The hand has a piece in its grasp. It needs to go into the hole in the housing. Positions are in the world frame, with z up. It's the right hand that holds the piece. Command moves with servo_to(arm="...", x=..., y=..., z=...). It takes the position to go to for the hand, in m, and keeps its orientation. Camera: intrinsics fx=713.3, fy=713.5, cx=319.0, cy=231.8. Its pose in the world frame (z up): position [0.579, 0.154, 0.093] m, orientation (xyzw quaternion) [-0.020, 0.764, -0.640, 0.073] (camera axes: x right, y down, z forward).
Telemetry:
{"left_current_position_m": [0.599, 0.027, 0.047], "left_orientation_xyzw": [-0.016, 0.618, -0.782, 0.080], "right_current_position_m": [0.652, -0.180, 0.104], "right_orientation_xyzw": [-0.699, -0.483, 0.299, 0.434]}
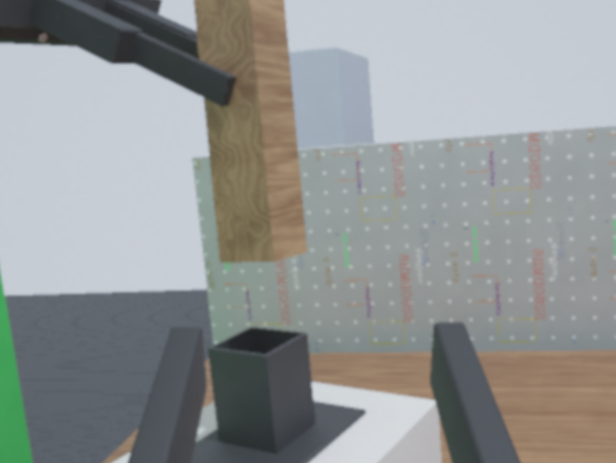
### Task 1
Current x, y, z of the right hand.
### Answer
[0.652, -0.180, 0.104]
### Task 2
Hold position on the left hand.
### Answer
servo_to(arm="left", x=0.599, y=0.027, z=0.047)
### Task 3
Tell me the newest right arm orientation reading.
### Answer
[-0.699, -0.483, 0.299, 0.434]
